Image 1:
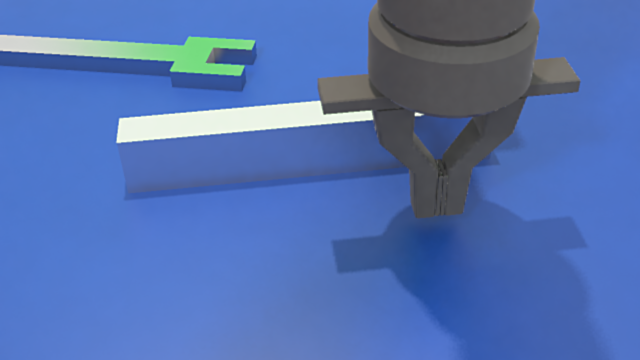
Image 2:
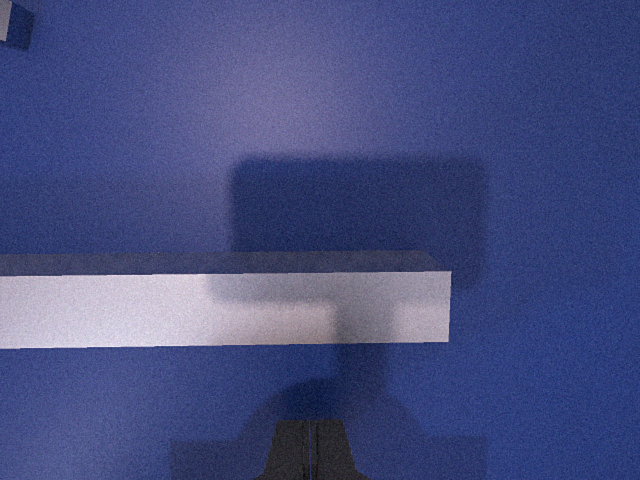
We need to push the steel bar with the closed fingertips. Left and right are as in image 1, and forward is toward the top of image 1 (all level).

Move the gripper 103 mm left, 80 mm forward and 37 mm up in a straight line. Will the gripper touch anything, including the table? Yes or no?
Yes
